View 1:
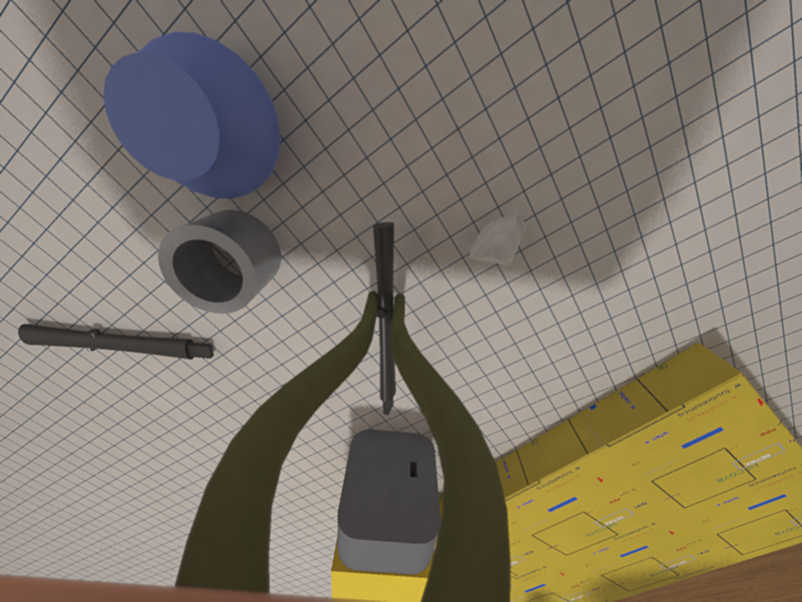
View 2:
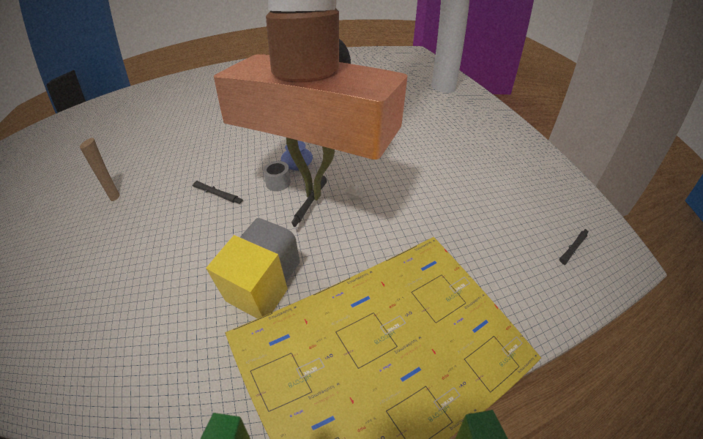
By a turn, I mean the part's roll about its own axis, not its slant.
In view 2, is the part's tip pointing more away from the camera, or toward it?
Toward
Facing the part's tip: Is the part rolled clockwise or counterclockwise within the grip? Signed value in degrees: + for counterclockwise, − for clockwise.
18.3
